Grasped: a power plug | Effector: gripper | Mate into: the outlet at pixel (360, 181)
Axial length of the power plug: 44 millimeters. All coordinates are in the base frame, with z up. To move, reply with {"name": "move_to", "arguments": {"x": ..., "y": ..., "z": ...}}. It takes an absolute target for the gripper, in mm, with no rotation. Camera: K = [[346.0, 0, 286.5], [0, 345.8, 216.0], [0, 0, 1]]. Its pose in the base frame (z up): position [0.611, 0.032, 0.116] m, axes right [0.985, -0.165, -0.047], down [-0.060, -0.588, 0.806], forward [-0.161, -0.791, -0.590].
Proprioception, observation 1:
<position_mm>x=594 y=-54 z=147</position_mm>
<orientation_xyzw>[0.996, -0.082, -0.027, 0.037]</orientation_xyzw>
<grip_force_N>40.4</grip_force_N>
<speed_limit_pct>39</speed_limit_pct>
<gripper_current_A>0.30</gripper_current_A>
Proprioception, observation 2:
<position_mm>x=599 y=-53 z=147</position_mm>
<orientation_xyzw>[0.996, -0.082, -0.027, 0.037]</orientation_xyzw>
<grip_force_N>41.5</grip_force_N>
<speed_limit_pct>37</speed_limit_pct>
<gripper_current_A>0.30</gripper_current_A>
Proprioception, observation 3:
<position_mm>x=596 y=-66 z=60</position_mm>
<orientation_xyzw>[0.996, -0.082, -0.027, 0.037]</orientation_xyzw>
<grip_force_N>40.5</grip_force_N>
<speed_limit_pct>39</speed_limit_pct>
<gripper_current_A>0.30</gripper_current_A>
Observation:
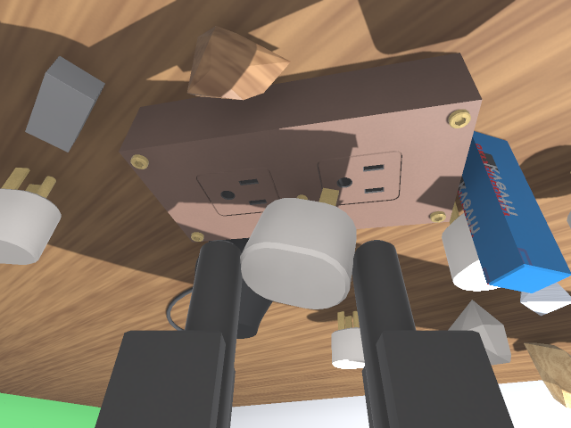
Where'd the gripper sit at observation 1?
x=594 y=-54 z=147
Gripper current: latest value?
0.30 A
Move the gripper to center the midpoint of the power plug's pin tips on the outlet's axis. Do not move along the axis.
{"name": "move_to", "arguments": {"x": 613, "y": -58, "z": 60}}
